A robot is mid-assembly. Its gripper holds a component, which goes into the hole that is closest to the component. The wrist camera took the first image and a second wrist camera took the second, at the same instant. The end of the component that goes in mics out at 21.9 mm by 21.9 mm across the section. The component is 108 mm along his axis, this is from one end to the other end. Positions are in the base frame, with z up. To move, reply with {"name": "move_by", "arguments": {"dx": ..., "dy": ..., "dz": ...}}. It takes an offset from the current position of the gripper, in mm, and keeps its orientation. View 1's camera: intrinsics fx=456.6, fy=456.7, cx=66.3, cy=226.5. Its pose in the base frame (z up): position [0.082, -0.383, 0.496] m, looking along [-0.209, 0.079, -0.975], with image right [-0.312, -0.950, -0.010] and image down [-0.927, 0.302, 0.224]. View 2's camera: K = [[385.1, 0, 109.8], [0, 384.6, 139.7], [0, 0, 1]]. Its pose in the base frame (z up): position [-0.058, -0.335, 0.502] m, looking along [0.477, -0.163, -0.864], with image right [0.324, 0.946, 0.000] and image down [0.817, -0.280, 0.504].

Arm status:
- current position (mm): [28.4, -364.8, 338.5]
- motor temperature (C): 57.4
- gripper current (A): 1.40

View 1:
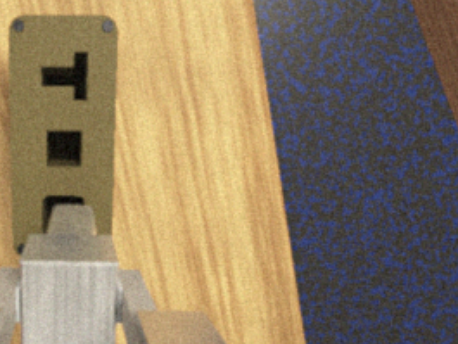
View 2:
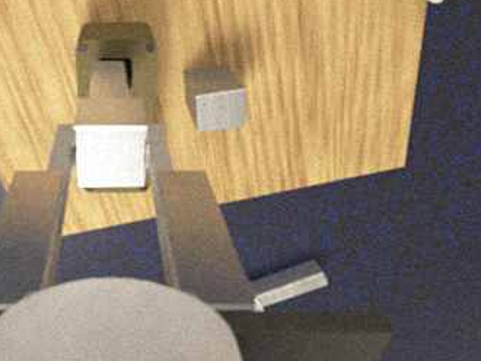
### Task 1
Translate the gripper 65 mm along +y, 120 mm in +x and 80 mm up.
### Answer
{"name": "move_by", "arguments": {"dx": 120.0, "dy": 65.0, "dz": 80.0}}
